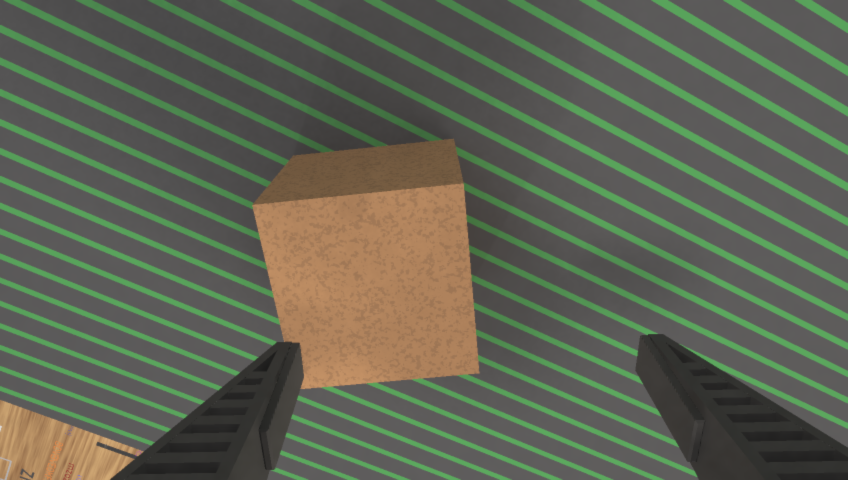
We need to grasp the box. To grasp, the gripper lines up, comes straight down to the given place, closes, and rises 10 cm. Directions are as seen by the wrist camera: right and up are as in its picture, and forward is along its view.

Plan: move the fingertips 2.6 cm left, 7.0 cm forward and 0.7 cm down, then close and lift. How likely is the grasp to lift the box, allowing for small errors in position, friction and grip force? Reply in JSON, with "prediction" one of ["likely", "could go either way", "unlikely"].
{"prediction": "unlikely"}

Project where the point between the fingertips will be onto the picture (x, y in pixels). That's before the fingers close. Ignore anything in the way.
(387, 336)
